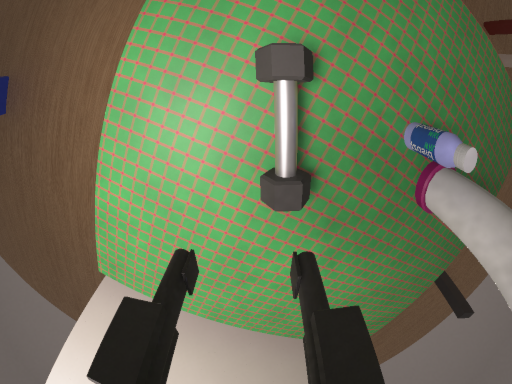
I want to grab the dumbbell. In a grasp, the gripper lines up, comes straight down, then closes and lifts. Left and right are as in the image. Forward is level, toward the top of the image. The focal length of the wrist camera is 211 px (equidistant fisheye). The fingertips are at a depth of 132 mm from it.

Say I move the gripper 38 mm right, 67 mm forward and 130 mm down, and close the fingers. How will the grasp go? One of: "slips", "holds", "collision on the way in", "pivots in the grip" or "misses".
holds
